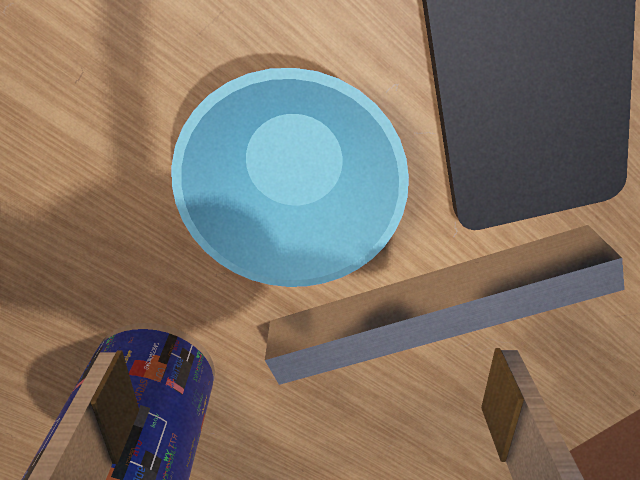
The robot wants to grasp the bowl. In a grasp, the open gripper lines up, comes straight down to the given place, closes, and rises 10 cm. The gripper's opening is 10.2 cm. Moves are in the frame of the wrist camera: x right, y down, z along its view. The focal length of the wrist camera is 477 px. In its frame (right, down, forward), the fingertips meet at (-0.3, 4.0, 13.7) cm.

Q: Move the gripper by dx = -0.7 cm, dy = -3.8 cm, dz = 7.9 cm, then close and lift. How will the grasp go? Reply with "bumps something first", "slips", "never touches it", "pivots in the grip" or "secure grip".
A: slips

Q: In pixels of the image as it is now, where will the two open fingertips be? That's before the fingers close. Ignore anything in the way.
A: (184, 244) and (410, 243)
